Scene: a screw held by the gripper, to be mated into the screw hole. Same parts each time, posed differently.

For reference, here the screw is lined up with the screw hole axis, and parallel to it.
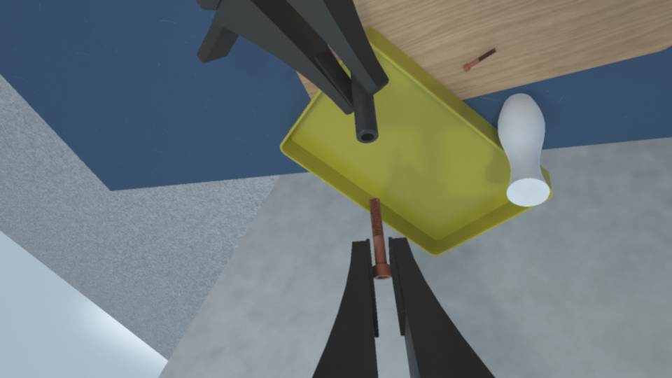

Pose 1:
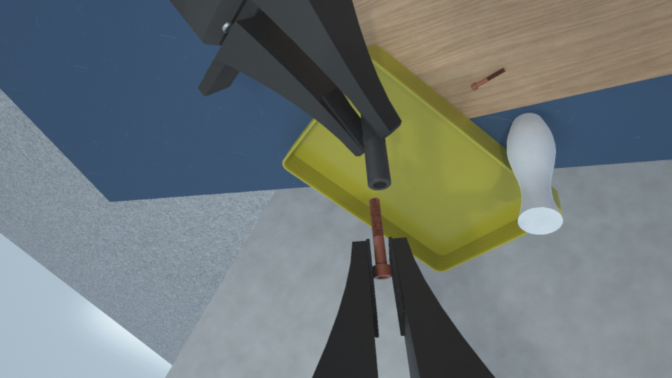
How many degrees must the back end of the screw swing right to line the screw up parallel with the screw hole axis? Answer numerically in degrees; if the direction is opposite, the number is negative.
0

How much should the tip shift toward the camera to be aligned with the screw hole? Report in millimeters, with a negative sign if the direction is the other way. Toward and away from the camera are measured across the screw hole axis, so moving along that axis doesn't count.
-2.7

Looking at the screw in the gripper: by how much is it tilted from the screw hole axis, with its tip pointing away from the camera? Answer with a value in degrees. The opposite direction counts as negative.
0
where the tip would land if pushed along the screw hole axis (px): [372, 182]
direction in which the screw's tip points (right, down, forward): [-0.05, -0.87, 0.49]
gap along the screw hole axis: 7.4 mm

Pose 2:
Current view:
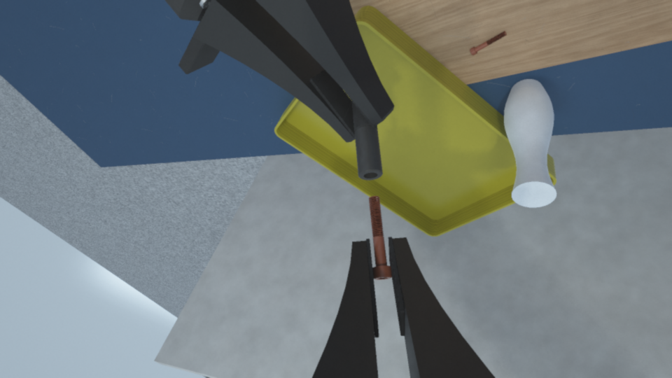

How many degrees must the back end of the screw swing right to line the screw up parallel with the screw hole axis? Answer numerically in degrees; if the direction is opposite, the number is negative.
0

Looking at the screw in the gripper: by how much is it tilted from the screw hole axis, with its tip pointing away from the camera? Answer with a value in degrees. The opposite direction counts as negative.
0
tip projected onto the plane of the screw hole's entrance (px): [371, 175]
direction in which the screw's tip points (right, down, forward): [-0.06, -0.92, 0.38]
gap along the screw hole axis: 8.8 mm

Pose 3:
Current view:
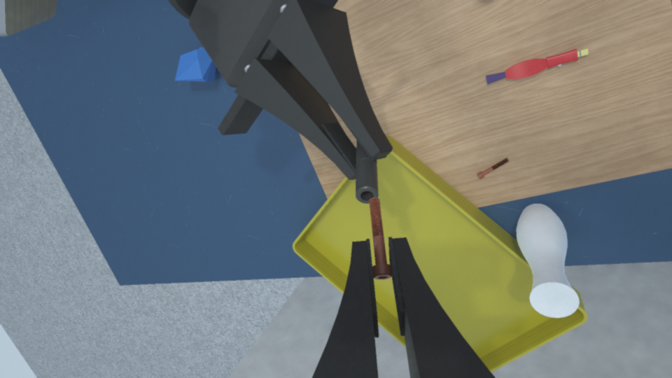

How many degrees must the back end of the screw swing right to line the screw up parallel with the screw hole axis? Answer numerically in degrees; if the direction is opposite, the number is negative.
-4

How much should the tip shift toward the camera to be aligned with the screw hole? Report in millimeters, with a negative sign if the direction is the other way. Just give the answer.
-5.2

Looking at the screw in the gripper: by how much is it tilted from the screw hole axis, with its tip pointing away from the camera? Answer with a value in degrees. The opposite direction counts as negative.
-20
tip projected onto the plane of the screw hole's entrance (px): [373, 185]
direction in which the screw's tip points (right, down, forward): [-0.05, -0.87, 0.49]
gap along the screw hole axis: 8.1 mm

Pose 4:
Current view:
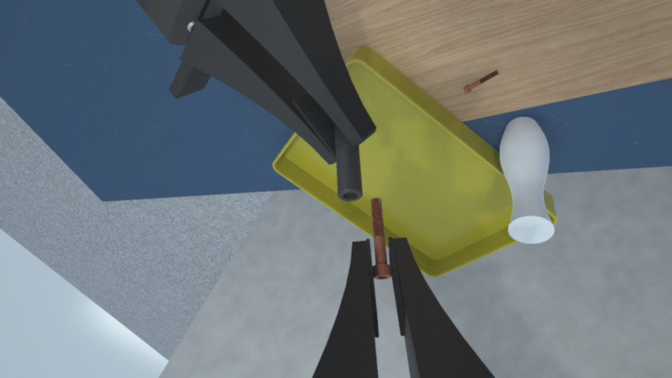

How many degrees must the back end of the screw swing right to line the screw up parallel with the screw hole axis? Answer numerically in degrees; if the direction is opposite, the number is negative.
1

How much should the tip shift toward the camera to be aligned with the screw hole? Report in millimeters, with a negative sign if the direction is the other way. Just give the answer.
4.1

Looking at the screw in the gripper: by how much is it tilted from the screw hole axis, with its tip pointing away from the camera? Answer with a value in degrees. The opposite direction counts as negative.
0
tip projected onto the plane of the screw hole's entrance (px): [375, 199]
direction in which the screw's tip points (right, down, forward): [-0.02, -0.87, 0.49]
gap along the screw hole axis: 0.2 mm

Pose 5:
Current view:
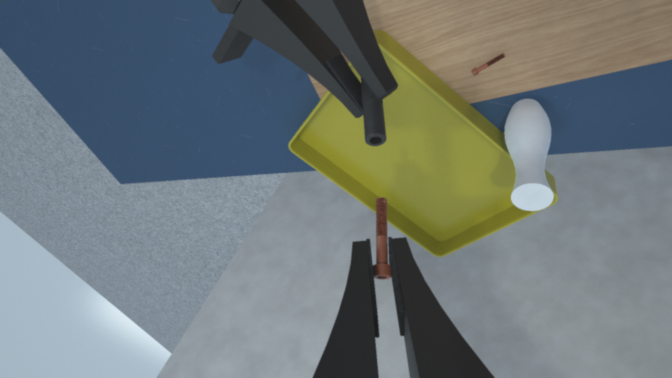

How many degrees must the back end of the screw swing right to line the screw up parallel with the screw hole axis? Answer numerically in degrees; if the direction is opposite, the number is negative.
4

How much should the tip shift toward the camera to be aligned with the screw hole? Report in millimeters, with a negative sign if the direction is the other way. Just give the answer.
-5.6

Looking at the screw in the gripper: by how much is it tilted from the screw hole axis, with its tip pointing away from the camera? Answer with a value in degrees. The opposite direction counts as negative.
0
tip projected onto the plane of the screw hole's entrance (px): [375, 132]
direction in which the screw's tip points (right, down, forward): [0.05, -0.88, 0.48]
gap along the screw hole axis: 30.6 mm

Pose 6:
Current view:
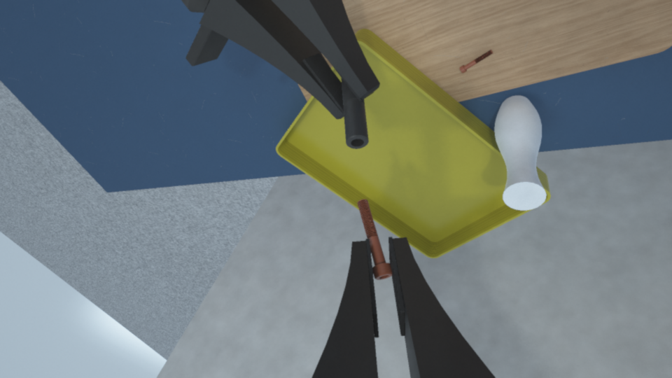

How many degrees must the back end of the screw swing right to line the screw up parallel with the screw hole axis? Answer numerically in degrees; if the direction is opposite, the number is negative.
-10

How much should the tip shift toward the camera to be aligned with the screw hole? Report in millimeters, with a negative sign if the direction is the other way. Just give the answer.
1.8
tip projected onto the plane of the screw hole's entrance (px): [357, 145]
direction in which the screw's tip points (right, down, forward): [-0.21, -0.84, 0.49]
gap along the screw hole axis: 25.0 mm

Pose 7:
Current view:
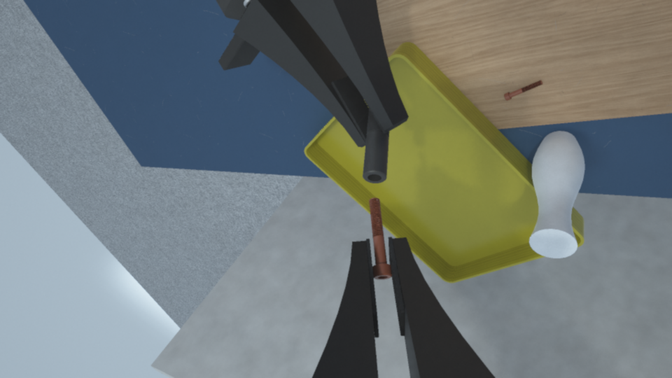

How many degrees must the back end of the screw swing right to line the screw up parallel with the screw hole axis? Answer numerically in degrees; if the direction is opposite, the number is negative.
-9

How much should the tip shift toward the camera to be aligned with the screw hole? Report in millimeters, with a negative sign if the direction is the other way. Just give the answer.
1.0

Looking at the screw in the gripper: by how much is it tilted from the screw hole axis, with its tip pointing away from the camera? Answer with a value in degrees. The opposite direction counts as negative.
0
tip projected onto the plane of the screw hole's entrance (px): [375, 179]
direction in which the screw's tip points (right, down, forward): [-0.05, -0.87, 0.49]
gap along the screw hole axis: 8.7 mm
